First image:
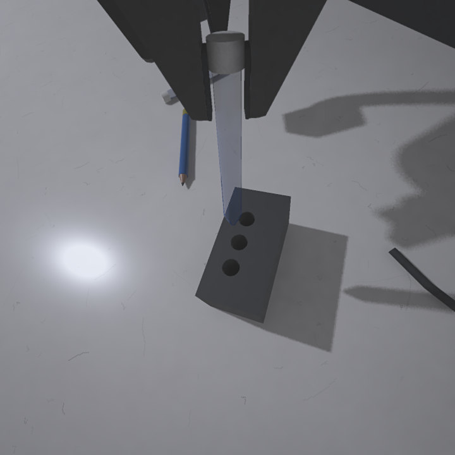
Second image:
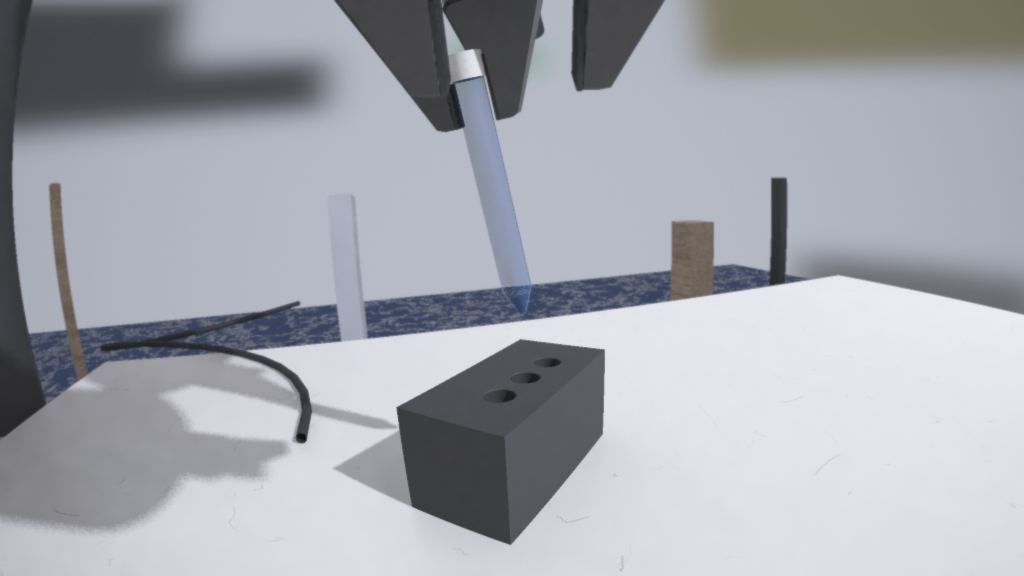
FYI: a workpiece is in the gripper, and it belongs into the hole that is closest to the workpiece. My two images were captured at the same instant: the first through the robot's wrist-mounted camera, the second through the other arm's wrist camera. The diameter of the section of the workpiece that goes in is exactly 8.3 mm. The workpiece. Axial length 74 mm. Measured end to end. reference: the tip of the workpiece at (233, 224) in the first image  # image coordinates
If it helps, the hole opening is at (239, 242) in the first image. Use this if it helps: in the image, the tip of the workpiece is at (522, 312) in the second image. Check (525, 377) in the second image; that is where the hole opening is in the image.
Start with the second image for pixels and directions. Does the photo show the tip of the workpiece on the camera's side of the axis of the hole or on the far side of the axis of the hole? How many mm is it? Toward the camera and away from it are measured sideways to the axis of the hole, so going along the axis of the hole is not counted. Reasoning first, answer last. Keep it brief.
The second image: tip at (522, 312), hole at (525, 377)
The first image: tip at (233, 224), hole at (239, 242)
Let g be the gap along the axis, d the offset away from the second image's camera, and s the offset to the right in the second image
s ≈ 0.0 mm
In the second image it looks 18.8 mm out along the axis: 0.93 g + 0.37 d = 18.8
In the first image it looks 9.1 mm out along the axis: 0.41 g - 0.91 d + 0.09 s = 9.1
Solving: g = 20.5 mm, d = -0.8 mm
=> 0.8 mm to the camera's side

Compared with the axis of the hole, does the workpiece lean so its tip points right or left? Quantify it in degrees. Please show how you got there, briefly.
Tip at (522, 312)
50 mm back along its center line: (482, 141)
If it were straight, that would be at (515, 137)
The difference has a component of 31.8 px left
At about 3.71 px/mm, that's 31.8 / 3.71 = 8.6 mm
Its tail end leans asin(8.6 / 50) = 10° that way, so its tip points right
=> 10 degrees right

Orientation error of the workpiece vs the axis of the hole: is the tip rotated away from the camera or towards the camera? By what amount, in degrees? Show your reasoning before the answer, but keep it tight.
If it were straight, the workpiece would be seen about 76° from end-on
It's seen about 65° from end-on
Its tail end leans 76 - 65 = 11° towards the camera, so its tip points away from the camera
=> 11 degrees away

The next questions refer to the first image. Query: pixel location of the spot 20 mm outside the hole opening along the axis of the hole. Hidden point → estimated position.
(233, 226)

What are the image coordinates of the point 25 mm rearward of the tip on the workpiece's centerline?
(231, 184)

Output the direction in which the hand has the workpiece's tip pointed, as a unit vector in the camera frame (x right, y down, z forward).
[0.04, 0.63, 0.77]

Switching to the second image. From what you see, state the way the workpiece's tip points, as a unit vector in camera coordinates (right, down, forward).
[0.22, 0.91, 0.36]

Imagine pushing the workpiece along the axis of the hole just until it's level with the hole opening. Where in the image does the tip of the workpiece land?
(525, 378)

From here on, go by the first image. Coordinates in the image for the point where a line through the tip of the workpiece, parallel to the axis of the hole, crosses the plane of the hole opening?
(239, 240)
